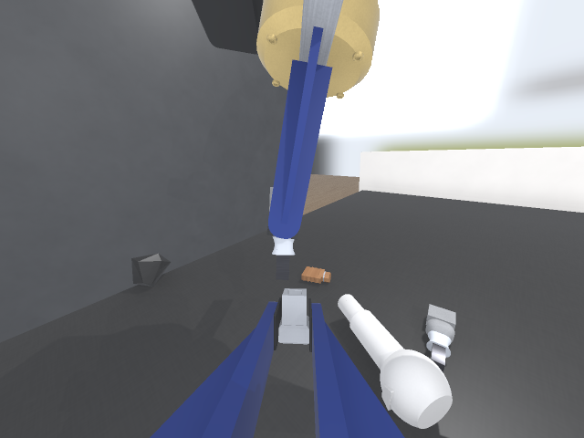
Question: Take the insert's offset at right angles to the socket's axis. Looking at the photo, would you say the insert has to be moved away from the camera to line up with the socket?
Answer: No
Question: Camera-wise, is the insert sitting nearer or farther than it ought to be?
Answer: farther
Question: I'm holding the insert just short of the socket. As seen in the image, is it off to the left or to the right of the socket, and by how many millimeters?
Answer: To the left, 7 mm
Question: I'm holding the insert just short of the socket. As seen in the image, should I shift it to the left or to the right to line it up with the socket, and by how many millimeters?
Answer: To the right, 7 mm
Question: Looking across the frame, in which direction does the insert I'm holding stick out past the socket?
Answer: To the left.
